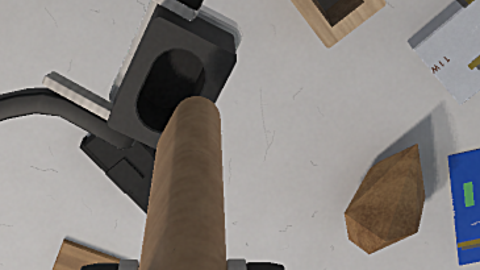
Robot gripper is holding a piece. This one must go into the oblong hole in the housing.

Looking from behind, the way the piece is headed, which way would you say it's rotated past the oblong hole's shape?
Clockwise.
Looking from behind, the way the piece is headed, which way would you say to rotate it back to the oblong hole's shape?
Counterclockwise.
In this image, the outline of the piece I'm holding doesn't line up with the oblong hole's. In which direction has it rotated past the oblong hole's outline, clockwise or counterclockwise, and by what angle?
Clockwise, 2°.
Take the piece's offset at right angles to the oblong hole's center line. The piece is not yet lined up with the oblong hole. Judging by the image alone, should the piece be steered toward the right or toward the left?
Toward the left
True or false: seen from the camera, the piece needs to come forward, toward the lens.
True
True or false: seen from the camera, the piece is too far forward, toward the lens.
False
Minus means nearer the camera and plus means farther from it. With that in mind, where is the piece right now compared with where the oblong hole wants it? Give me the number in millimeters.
+3.3 mm
